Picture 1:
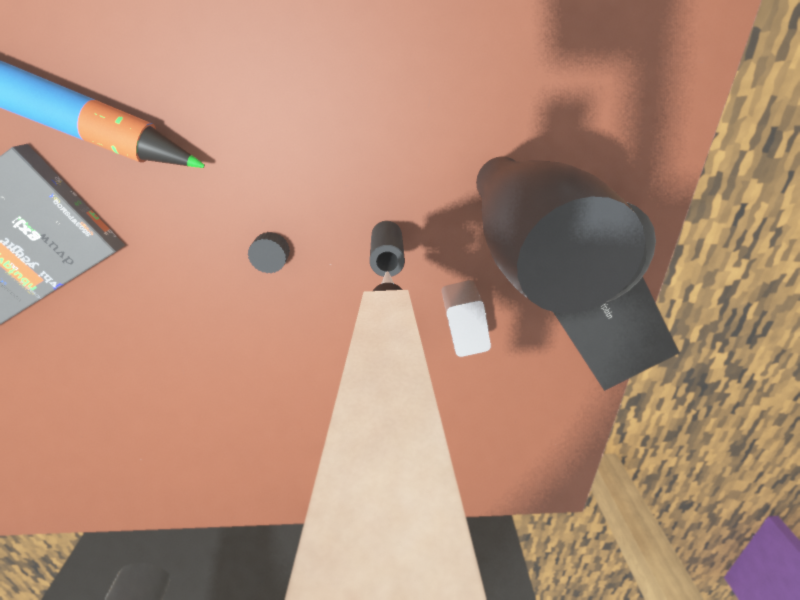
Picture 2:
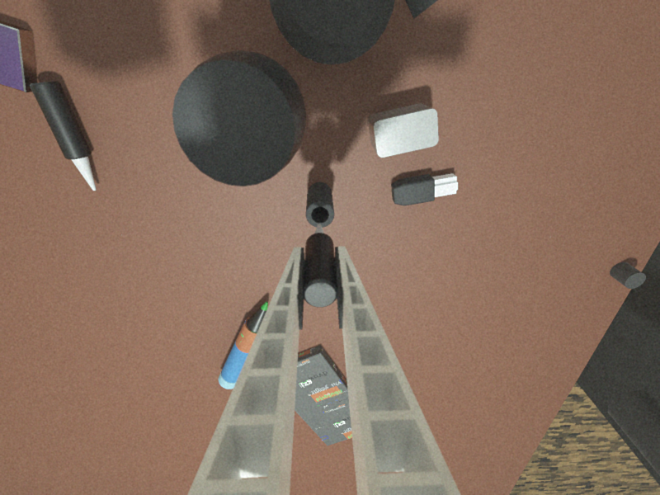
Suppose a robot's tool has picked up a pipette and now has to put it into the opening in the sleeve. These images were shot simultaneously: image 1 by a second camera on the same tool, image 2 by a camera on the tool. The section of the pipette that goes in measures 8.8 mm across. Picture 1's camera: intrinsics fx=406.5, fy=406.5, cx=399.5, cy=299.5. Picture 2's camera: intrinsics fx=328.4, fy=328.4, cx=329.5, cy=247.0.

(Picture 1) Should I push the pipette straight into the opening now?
Yes. It's lined up and straight, so slide it straight in.
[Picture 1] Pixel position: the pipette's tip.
(387, 273)
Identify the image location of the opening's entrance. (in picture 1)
(387, 261)
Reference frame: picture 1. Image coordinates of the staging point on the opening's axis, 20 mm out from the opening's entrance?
(387, 280)
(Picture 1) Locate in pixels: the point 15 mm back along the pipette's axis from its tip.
(387, 289)
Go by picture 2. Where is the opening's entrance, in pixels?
(320, 215)
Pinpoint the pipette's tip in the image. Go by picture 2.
(319, 225)
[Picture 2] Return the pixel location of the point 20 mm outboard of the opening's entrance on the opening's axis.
(320, 230)
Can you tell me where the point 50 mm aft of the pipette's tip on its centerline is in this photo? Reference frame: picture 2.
(320, 277)
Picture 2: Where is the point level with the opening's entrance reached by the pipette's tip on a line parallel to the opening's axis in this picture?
(319, 215)
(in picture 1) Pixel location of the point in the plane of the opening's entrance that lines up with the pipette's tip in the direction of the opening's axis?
(387, 260)
